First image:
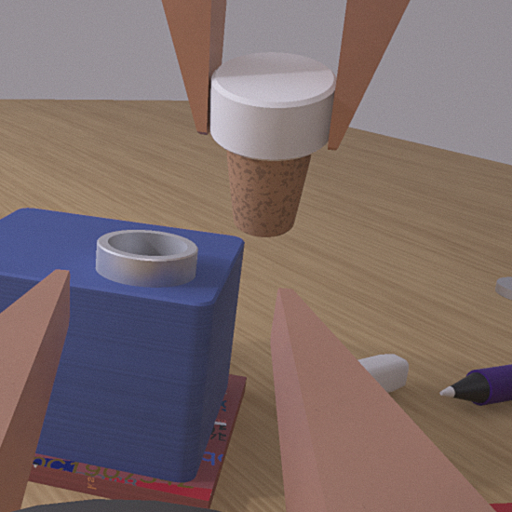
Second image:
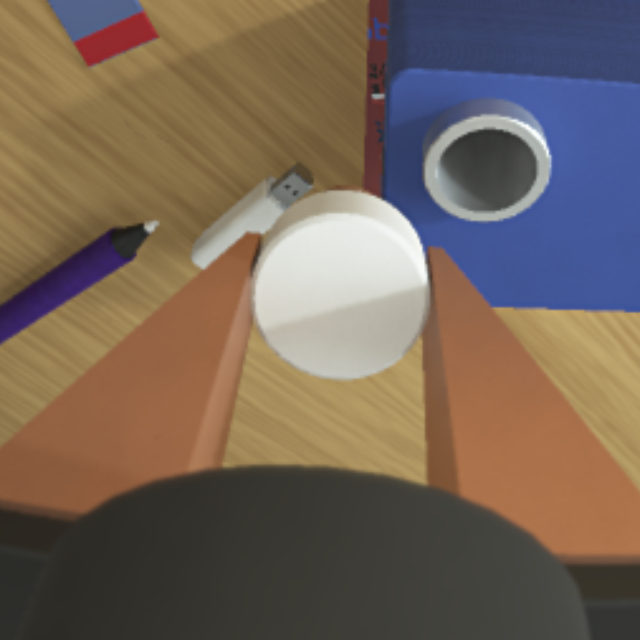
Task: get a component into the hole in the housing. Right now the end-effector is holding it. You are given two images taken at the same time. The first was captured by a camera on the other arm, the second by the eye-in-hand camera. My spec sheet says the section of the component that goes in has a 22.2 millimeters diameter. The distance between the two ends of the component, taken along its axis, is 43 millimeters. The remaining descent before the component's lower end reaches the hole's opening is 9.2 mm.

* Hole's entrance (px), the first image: [147, 243]
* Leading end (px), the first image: [263, 219]
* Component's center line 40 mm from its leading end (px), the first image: [273, 87]
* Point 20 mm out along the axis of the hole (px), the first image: [153, 174]
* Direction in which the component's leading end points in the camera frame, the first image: [0.03, 0.78, 0.62]
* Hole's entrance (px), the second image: [487, 172]
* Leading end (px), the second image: [345, 222]
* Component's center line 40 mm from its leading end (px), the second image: [340, 294]
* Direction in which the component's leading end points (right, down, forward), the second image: [0.06, -0.33, 0.94]
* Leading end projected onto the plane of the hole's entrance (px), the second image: [347, 197]
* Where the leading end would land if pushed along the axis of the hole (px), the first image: [259, 250]
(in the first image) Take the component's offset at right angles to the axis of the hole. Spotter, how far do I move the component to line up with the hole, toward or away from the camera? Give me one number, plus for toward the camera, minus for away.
+4.1 mm
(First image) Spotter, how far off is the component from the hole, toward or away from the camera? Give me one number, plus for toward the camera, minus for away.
-4.1 mm
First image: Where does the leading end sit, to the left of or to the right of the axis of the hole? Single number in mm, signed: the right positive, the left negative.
+32.0
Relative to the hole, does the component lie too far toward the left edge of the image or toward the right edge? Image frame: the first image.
It lies too far toward the right edge.
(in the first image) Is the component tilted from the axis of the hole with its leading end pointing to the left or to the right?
Right
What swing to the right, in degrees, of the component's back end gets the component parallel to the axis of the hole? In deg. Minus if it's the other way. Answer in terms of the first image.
+4
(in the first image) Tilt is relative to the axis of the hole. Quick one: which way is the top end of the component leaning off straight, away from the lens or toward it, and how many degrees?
Toward the lens, 20°
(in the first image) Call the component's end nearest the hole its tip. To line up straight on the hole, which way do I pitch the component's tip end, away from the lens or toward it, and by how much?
Toward the lens, 20°
